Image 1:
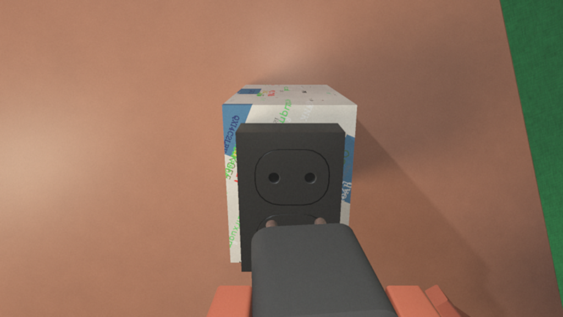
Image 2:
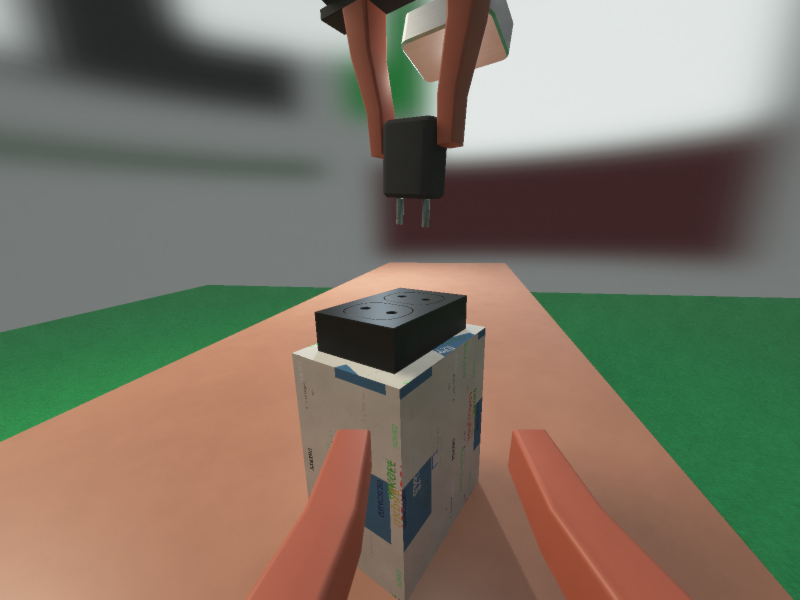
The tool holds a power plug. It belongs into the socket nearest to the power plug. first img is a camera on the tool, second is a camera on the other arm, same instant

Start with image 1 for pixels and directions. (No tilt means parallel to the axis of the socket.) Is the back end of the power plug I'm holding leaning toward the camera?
No.
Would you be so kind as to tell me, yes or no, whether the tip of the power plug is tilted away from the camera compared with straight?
No
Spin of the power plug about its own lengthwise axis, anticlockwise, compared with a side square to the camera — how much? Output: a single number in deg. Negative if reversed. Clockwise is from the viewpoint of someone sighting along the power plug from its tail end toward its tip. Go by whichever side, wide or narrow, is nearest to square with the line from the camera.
-13
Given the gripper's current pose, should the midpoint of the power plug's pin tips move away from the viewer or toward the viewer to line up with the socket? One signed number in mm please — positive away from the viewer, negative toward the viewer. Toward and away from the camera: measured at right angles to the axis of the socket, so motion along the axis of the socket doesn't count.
-1.1
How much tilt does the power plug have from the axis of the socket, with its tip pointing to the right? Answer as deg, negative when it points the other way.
-5
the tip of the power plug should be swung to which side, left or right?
right
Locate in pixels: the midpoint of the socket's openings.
[292, 178]
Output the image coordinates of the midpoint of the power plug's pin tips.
[295, 223]
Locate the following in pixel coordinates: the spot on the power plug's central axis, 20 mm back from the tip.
[303, 255]
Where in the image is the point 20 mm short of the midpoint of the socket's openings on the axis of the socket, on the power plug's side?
[293, 193]
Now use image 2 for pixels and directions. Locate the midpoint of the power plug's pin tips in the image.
[412, 225]
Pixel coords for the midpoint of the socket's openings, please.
[413, 297]
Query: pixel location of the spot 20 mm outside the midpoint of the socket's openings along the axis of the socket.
[413, 267]
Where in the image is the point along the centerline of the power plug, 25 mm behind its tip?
[413, 182]
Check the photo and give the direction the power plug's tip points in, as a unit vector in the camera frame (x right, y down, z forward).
[-0.03, 0.94, 0.34]
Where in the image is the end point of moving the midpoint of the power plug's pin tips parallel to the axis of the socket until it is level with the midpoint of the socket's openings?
[412, 298]
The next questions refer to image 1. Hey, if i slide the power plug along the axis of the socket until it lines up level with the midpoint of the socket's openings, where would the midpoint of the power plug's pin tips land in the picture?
[292, 179]
